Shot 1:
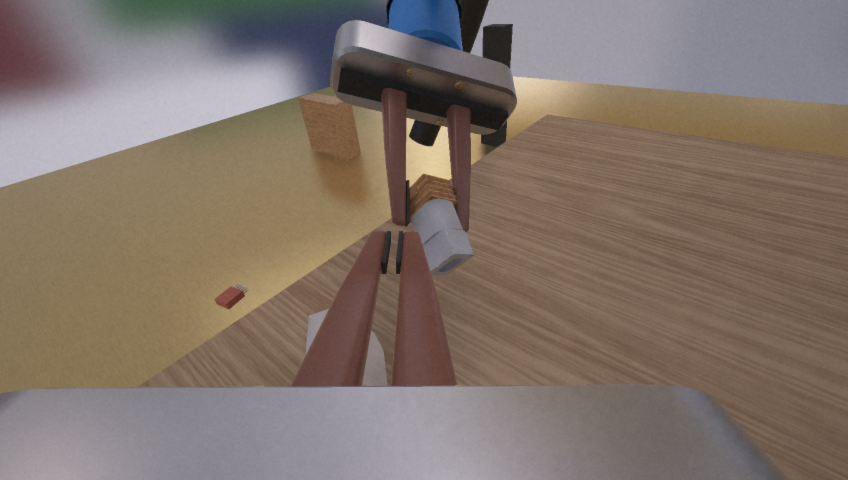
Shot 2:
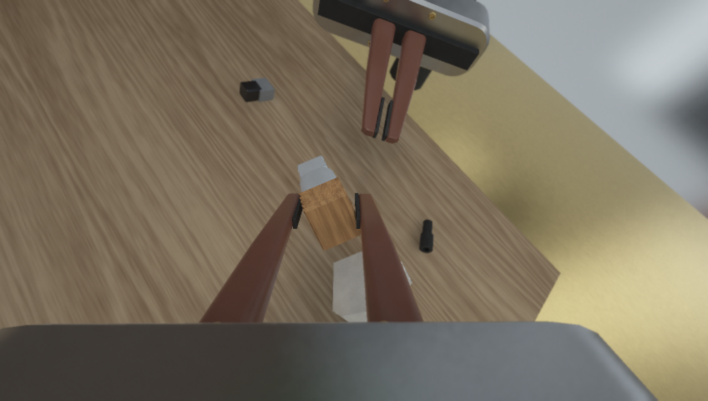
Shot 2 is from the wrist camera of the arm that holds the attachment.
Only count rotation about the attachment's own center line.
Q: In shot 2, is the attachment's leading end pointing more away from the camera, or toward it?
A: Away
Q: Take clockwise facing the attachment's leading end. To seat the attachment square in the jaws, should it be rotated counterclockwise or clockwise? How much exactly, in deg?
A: 19° counterclockwise
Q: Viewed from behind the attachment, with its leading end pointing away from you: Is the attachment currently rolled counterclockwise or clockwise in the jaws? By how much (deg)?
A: 19° counterclockwise
